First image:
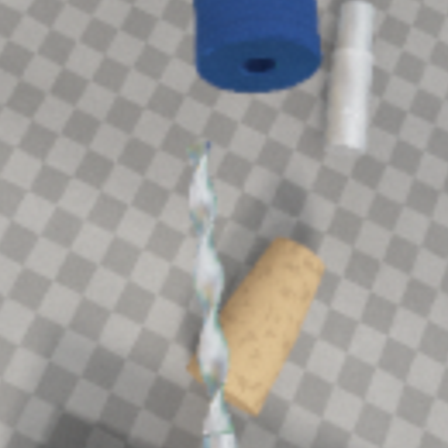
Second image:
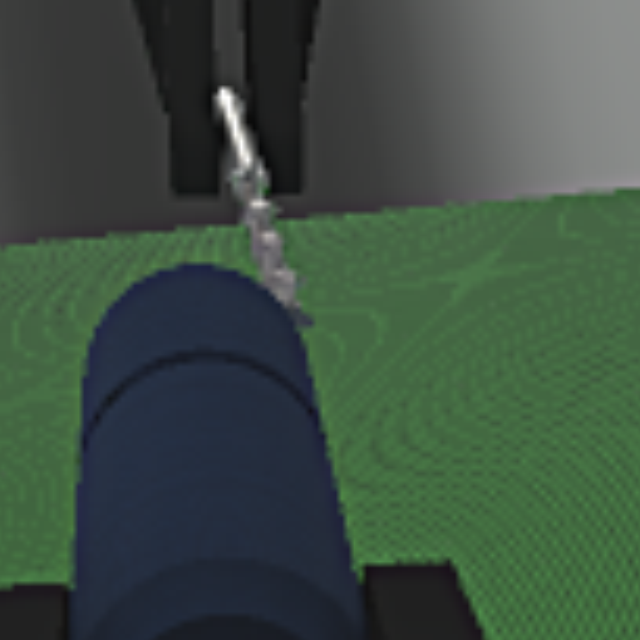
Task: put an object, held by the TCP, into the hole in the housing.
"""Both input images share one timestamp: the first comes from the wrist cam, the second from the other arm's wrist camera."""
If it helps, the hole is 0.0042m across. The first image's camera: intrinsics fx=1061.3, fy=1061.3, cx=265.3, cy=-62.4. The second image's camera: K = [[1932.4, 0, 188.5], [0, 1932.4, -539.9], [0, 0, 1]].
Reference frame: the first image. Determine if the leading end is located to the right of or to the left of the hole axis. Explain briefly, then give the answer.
Leading end at (199, 145), hole at (259, 67)
Gap along the axis ≈ 9.6 mm
Pushed straight in, it lands at (197, 69)
Its miss has a component of 61.9 px to the left
Scale that way ≈ 8.43 px/mm
Offset = 61.9 / 8.43 = 7.3 mm
Answer: left
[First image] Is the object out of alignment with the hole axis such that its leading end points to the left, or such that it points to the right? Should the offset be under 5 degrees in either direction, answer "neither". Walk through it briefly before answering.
Leading end at (199, 145)
20 mm back along its center line: (212, 326)
If it were straight, that would be at (204, 327)
The difference has a component of 8.0 px to the right
At about 9.72 px/mm, that's 8.0 / 9.72 = 0.8 mm
Its tail end leans asin(0.8 / 20) = 2° that way, so its leading end points to the left
Answer: neither
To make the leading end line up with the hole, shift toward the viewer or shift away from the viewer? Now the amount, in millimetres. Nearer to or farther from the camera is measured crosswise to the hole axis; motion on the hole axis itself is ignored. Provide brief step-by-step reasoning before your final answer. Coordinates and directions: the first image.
The first image: leading end at (199, 145), hole at (259, 67)
The second image: leading end at (293, 316), hole at (196, 376)
Let g be the gap along the axis, d the offset away from the first image's camera, and s the offset to the right in the first image
s ≈ -7.3 mm
In the first image it looks 8.3 mm out along the axis: 0.9 g + 0.45 d + 0.01 s = 8.3
In the second image it looks 3.3 mm out along the axis: 0.38 g - 0.92 d + 0.08 s = 3.3
Solving: g = 9.5 mm, d = -0.3 mm
Answer: away, 0.3 mm
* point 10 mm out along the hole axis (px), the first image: (263, 146)
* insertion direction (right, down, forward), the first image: [-0.06, -0.83, 0.55]
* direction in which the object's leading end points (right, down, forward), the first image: [-0.10, -0.83, 0.55]
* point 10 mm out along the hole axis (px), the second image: (191, 319)
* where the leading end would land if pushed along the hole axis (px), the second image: (305, 371)
